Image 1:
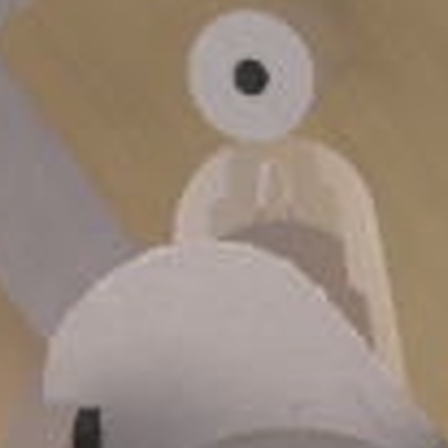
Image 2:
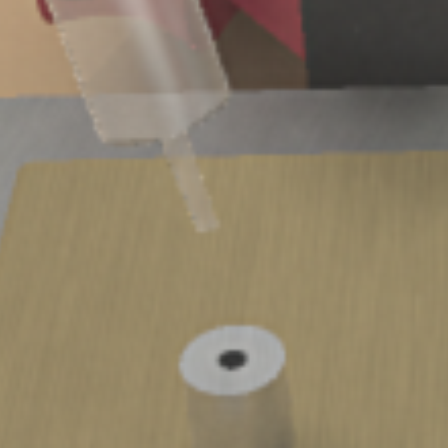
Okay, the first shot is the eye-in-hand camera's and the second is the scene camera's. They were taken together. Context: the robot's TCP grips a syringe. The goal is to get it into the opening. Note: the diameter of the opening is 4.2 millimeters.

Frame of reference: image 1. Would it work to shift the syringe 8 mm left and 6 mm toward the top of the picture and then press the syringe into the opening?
Not yet. Tilt the syringe's tail end 18° left, pivoting on its tip. Then make that move, and slide it straight in.
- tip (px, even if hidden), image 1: (273, 173)
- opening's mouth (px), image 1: (250, 77)
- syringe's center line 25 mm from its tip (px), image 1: (277, 257)
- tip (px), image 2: (207, 227)
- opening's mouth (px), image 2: (232, 359)
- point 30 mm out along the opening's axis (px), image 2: (209, 187)
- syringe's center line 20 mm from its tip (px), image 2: (159, 98)
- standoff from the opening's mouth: 16 mm
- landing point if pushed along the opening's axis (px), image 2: (219, 316)
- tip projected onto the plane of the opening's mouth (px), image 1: (318, 133)
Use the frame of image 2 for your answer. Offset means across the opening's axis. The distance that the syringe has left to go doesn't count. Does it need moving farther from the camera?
No.
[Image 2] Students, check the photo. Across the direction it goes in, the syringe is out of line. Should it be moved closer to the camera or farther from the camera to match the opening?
Closer
